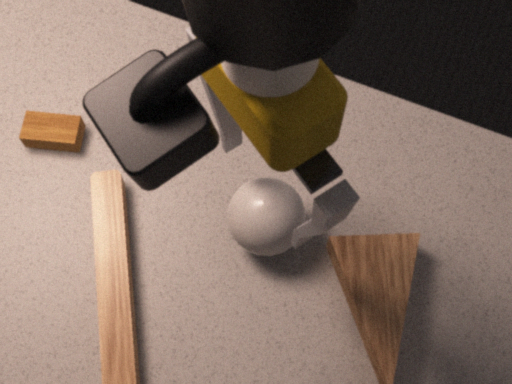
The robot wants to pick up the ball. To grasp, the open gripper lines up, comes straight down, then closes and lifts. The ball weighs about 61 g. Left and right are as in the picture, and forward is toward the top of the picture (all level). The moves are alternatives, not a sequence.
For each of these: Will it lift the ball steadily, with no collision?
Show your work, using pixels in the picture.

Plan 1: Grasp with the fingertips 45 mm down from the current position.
Open fingertips: (236, 174) and (296, 257)
Their height above the table: 33 mm
Way in: clear.
The fingers overlap it by 25 mm from their tips.
Width at the pads: 56 mm
Once gripped, the pads press on it about 10° from head-on.
Weight: about 61 g
Center of mass: (266, 216), 1 mm horizontally from the middle of where it's gripped
The pads can hold that.
Answer: Yes

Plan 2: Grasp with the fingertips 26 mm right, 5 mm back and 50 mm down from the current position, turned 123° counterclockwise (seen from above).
Open fingertips: (280, 271) and (319, 179)
Their height above the table: 28 mm
Way in: clear.
The fingers overlap it by 23 mm from their tips.
They only catch its edge, so the first finger pushes it aside.
Answer: No

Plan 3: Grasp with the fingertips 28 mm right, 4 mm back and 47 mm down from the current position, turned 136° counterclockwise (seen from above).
Open fingertips: (296, 271) and (312, 172)
Their height above the table: 31 mm
Way in: clear.
The fingers overlap it by 17 mm from their tips.
They meet a corner or a slope.
That's too steep for friction to hold.
Answer: No

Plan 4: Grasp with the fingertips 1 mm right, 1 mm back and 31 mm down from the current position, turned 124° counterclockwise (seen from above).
Open fingertips: (245, 257) and (286, 162)
Their height above the table: 47 mm
Way in: clear.
The fingers overlap it by 11 mm from their tips.
They meet a corner or a slope.
That's too steep for friction to hold.
Answer: No

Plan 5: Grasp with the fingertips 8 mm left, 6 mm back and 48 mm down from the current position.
Open fingertips: (225, 182) and (284, 265)
Their height above the table: 30 mm
Way in: clear.
The fingers overlap it by 27 mm from their tips.
Width at the pads: 57 mm
Once gripped, the pads press on it about 10° from head-on.
Weight: about 61 g
Center of mass: (266, 216), 10 mm horizontally from the middle of where it's gripped
The pads can hold that.
Answer: Yes

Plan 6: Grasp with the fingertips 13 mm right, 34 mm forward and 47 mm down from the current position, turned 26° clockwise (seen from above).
Open fingertips: (274, 127) and (290, 221)
Their height above the table: 31 mm
Way in: a finger hits the ball at (282, 211).
Answer: No
